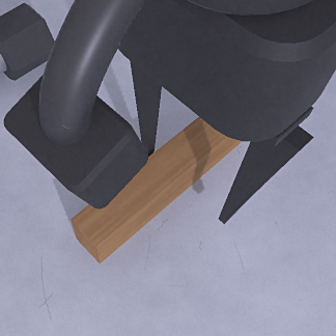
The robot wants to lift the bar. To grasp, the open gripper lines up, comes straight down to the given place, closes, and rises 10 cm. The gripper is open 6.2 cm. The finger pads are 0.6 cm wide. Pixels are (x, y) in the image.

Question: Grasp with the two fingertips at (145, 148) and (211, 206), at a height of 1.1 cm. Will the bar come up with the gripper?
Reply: Yes
